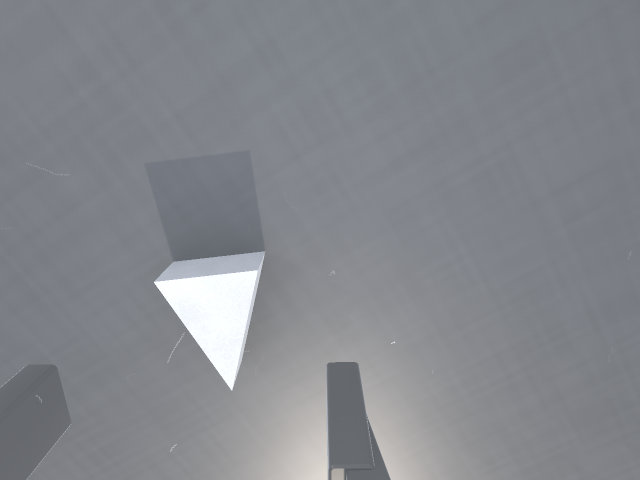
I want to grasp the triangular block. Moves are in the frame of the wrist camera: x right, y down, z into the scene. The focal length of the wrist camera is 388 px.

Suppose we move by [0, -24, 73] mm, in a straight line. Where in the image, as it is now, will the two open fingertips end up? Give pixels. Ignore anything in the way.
[166, 283] and [323, 282]

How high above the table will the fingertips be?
-8 mm

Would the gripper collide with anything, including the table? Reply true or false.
true

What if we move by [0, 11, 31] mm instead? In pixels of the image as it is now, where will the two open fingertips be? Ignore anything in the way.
[120, 391] and [324, 389]

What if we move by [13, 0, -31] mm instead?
[31, 455] and [393, 453]

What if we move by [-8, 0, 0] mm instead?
[39, 395] and [299, 393]

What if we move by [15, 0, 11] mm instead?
[135, 380] and [372, 378]
